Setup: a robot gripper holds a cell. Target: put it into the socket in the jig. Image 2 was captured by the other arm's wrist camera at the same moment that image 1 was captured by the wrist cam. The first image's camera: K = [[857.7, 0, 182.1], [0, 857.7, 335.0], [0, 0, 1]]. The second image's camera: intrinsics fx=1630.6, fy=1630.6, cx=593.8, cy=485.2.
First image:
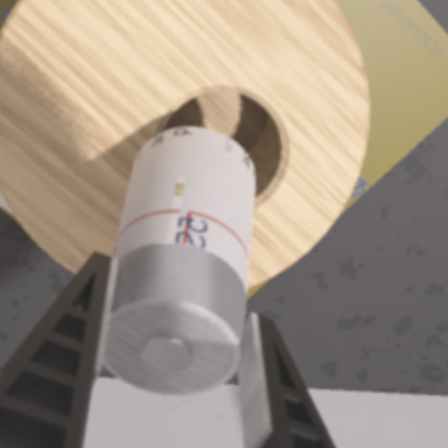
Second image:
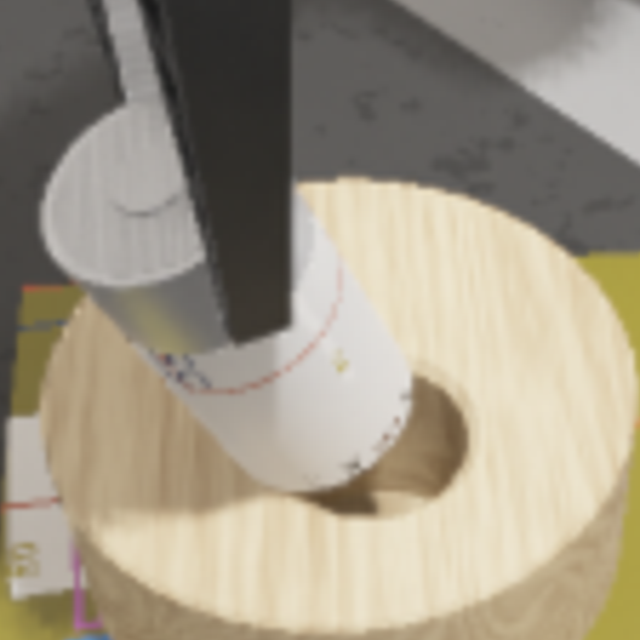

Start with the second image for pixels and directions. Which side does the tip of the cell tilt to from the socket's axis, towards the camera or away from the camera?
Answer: away

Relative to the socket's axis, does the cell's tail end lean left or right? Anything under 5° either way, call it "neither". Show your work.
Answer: Tip at x=319, y=405
50 mm back along its center line: x=187, y=231
If it were straight, that would be at x=293, y=181
The difference has a component of 109.6 px left
At about 7.13 px/mm, that's 109.6 / 7.13 = 15.4 mm
Its tail end leans asin(15.4 / 50) = 18° that way, so its tip points right
Answer: left

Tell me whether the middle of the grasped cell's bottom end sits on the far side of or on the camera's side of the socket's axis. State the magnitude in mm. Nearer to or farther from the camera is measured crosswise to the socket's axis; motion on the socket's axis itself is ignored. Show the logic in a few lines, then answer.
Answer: The second image: tip at x=319, y=405, socket at x=370, y=432
The first image: tip at x=194, y=177, socket at x=220, y=154
Let g be the gap along the axis, d the offset away from the second image's camera, and s the offset to the right in the second image
s ≈ -8.1 mm
In the second image it looks 5.2 mm out along the axis: 0.63 g + 0.77 d + 0.02 s = 5.2
In the first image it looks 4.8 mm out along the axis: 0.33 g - 0.73 d - 0.6 s = 4.8
Solving: g = 5.4 mm, d = 2.5 mm
Answer: 2.5 mm to the far side

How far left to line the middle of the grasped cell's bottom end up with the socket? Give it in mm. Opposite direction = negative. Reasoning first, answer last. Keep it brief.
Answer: Tip at x=319, y=405, socket at x=370, y=432
Gap along the axis ≈ 5.3 mm
Pushed straight in, it lands at x=321, y=424
Its miss has a component of 48.1 px left
Scale that way ≈ 5.92 px/mm
Offset = 48.1 / 5.92 = 8.1 mm
Answer: -8.1
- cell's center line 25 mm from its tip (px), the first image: x=184, y=241
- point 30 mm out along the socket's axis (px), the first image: x=226, y=197
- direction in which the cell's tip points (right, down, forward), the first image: [0.11, -0.75, 0.65]
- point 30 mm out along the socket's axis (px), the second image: x=361, y=310
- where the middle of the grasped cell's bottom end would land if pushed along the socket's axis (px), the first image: x=193, y=170

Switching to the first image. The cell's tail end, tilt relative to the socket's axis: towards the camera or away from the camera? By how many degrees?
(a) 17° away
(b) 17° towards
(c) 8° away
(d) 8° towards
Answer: a

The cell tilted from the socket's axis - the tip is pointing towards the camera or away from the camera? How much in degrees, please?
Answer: 17° towards
